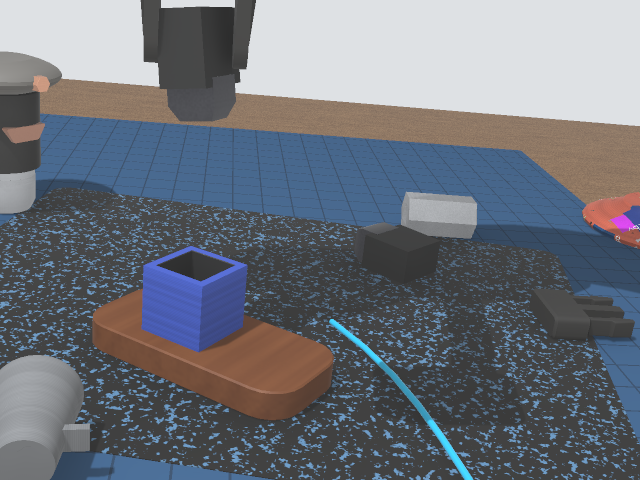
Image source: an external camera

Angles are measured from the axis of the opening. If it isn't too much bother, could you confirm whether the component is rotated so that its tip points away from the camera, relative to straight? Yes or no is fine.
No

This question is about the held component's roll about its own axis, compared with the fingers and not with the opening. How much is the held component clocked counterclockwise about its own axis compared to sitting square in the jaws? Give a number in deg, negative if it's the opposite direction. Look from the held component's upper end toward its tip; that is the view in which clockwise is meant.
-27

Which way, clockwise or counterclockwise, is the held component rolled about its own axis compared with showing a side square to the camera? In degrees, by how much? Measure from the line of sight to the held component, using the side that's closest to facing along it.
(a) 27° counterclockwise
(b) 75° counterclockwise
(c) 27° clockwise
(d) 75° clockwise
c

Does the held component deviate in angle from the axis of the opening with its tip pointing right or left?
right

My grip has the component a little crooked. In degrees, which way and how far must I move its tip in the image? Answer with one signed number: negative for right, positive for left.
7°

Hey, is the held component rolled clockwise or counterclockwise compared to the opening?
counterclockwise

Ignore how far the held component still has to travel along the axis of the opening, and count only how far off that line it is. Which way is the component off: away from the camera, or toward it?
away

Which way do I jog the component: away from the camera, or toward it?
toward
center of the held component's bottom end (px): (203,119)
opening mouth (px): (196,265)
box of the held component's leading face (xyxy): [179, 117, 226, 121]
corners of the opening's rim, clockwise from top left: (156,265), (192,250), (234,265), (200,281)
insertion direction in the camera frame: [-0.10, 0.93, 0.35]
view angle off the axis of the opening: 67°
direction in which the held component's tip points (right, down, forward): [0.03, 0.97, 0.25]
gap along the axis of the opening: 48.3 mm
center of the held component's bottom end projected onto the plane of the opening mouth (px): (196,257)
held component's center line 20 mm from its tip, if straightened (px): (206,57)
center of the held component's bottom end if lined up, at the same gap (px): (203,124)
